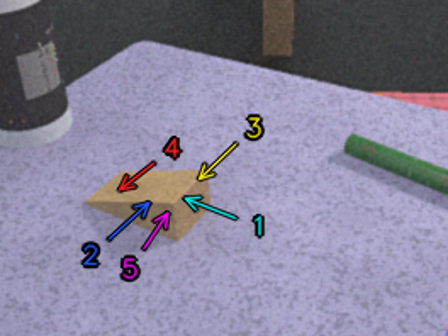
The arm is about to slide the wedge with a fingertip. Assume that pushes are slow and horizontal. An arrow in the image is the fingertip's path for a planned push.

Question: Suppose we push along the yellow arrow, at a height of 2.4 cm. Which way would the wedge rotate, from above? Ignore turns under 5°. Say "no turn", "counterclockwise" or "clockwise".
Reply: clockwise
